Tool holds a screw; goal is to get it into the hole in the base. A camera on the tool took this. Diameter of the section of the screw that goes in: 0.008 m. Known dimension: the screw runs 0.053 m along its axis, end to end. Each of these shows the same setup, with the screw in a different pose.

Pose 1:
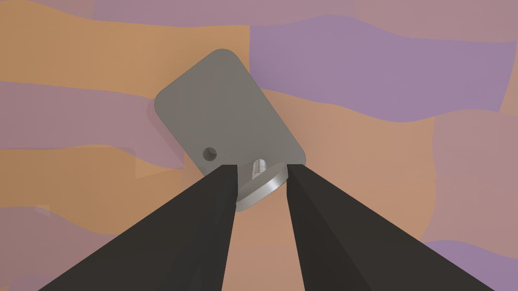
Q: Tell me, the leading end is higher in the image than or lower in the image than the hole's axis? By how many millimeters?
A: Lower, 6.1 mm
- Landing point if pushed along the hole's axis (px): [260, 164]
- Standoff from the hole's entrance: 2.9 mm

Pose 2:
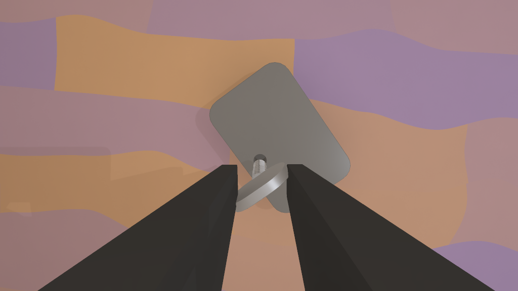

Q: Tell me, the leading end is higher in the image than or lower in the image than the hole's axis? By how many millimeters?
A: 0.0 mm
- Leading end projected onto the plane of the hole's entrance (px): [260, 160]

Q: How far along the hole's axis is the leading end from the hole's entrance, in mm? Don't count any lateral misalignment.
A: Unclear when looking along the axis: roughly 1 to 21 mm. A side view would settle it.

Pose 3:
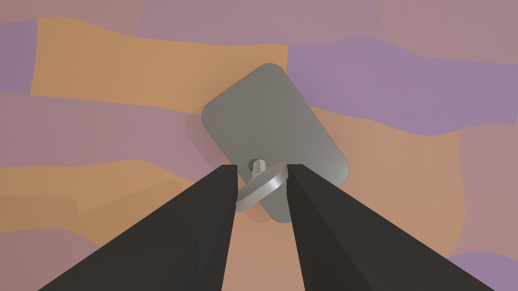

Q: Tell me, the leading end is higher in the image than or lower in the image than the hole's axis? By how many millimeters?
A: Higher, 0.3 mm
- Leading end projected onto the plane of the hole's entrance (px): [259, 165]

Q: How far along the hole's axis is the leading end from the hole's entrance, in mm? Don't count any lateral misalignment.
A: Unclear when looking along the axis: roughly 0 to 9 mm. A side view would settle it.

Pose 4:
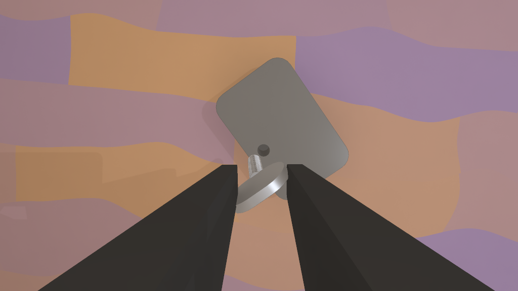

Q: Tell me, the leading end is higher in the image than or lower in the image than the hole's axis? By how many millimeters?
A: Lower, 1.3 mm
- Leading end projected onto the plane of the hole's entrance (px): [255, 152]

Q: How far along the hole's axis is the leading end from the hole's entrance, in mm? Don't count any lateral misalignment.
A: Unclear when looking along the axis: roughly 13 to 34 mm. A side view would settle it.
